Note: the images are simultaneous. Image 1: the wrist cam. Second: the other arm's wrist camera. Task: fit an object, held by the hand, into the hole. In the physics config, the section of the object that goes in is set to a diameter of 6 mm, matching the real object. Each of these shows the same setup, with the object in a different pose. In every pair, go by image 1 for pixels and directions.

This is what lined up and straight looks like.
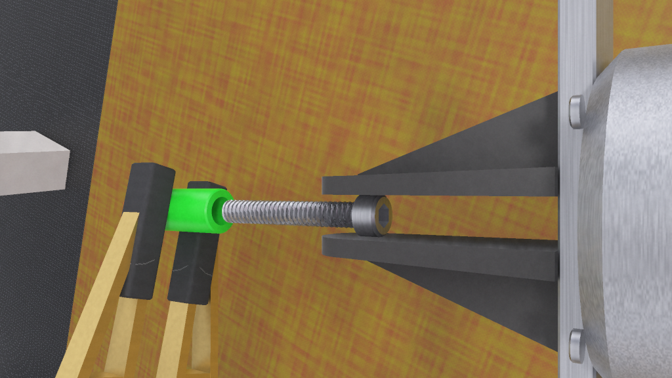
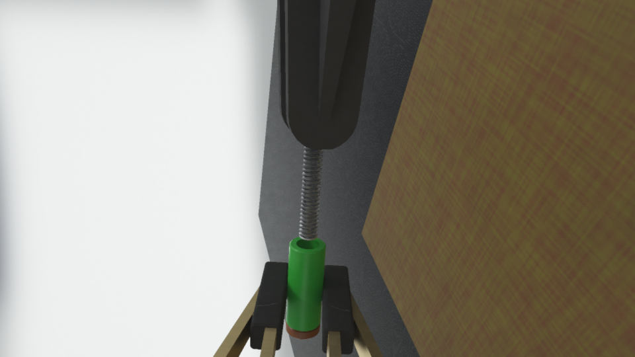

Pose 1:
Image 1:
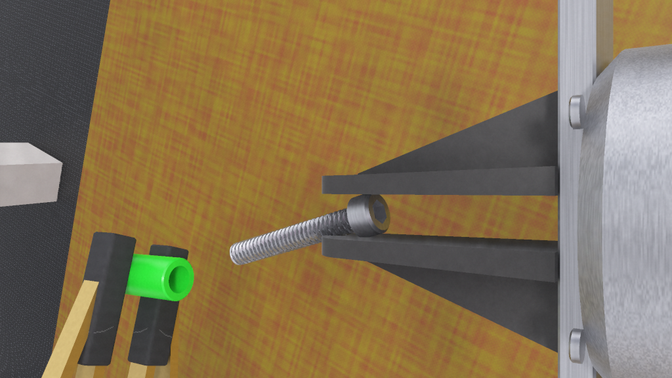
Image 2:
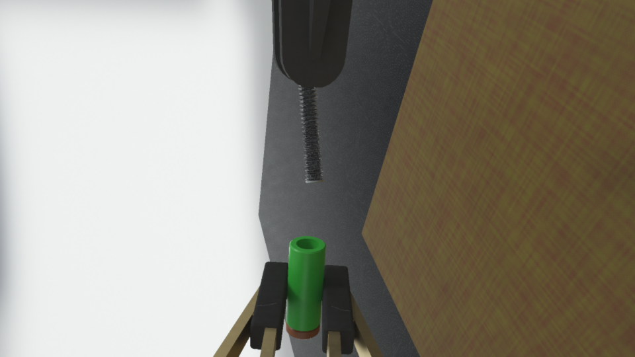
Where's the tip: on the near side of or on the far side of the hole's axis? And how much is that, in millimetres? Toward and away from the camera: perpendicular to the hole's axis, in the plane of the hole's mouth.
1.6 mm to the far side

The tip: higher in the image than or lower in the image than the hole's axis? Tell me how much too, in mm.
7.9 mm higher
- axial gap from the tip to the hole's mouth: 17.9 mm
